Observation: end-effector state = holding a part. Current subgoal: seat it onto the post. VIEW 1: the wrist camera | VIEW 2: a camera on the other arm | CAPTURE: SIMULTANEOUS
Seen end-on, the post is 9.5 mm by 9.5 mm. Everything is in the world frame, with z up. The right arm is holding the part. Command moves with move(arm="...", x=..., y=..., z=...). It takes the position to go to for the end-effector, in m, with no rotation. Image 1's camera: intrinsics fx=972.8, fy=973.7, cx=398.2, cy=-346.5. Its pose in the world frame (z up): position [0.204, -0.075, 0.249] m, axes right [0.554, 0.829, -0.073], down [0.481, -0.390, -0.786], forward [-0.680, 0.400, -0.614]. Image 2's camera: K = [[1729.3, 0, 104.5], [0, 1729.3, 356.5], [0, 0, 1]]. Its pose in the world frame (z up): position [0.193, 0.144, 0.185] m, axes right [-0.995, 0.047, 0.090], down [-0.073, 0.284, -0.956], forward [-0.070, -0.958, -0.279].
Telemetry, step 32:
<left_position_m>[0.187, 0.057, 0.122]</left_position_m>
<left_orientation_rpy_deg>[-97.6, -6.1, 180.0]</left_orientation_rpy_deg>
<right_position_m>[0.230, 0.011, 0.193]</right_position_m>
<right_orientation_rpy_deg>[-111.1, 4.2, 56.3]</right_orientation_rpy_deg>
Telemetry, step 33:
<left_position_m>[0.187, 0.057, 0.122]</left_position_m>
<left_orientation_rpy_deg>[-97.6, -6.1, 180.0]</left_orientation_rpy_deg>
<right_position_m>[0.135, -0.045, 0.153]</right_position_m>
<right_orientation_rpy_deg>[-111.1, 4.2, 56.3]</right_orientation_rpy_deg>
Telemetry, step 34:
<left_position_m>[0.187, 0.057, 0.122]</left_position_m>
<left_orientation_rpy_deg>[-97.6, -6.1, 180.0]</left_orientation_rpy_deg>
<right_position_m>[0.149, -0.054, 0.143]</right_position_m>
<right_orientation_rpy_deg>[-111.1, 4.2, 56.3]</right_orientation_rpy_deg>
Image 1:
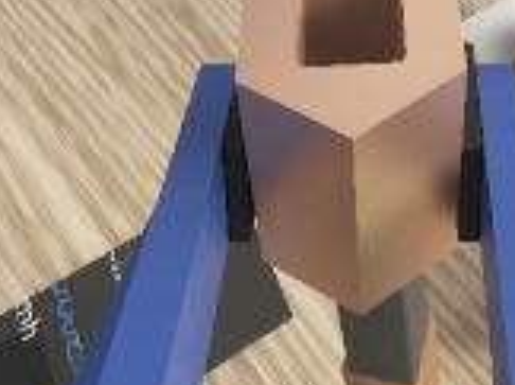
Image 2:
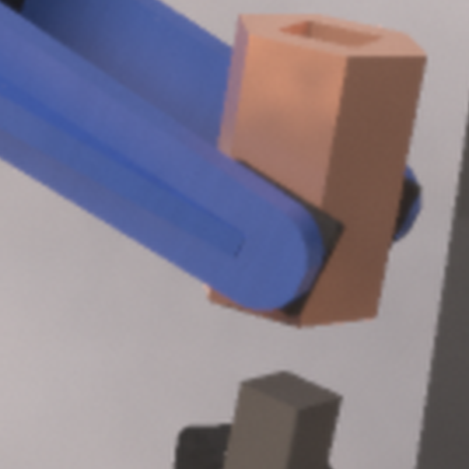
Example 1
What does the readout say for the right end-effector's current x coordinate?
0.149
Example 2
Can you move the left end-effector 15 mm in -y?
move(arm="left", x=0.187, y=0.042, z=0.122)
